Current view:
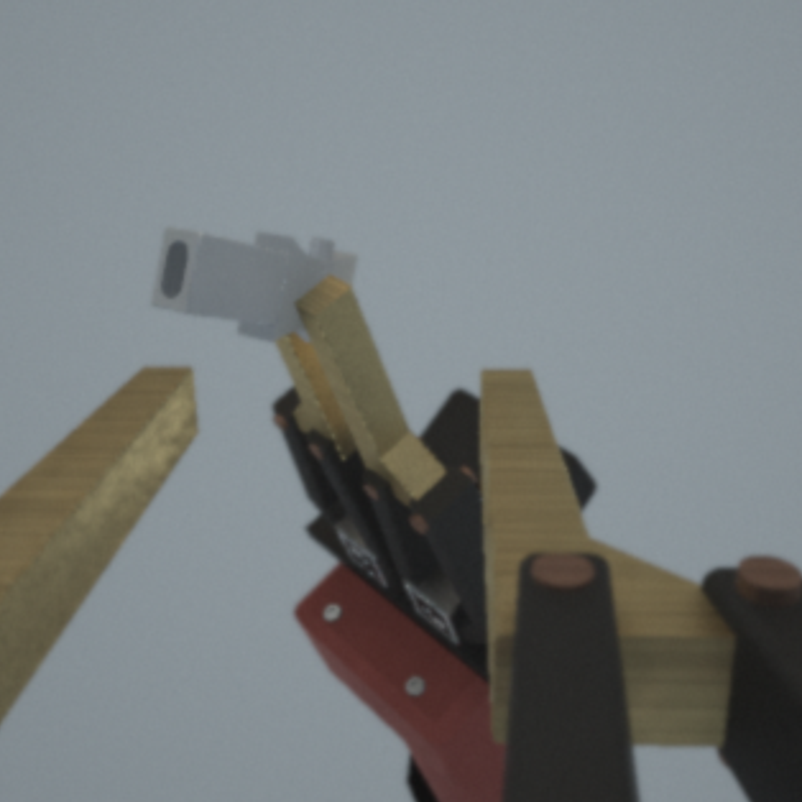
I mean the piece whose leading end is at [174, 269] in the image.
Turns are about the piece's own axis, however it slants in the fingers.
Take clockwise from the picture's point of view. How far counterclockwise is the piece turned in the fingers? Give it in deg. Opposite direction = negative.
12.6
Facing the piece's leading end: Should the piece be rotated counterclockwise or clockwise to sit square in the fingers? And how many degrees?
clockwise, 12.6°
